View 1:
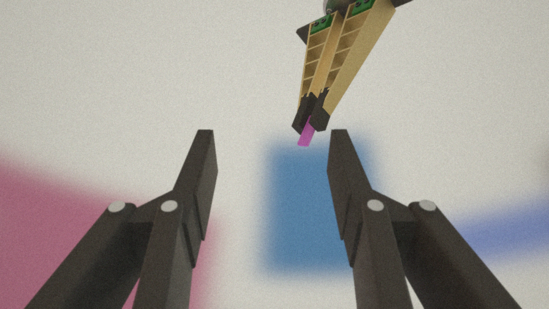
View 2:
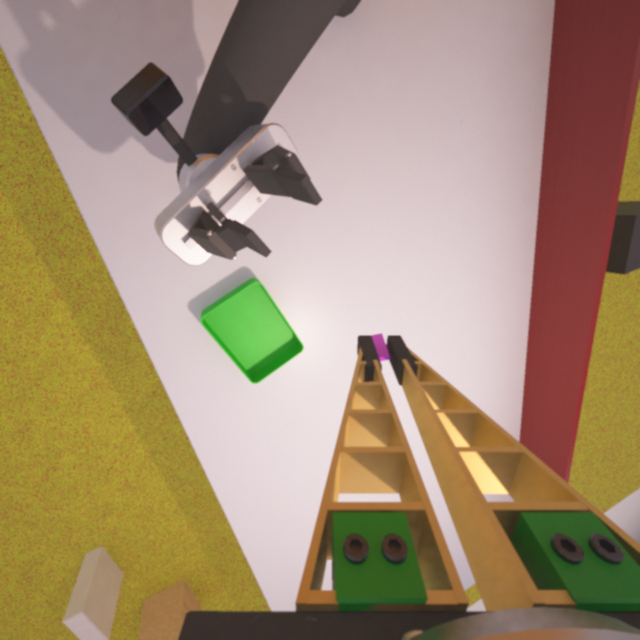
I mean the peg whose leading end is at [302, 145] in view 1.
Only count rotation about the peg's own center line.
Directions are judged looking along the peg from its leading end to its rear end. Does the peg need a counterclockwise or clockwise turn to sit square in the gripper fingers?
counterclockwise
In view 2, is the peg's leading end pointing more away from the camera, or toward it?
away
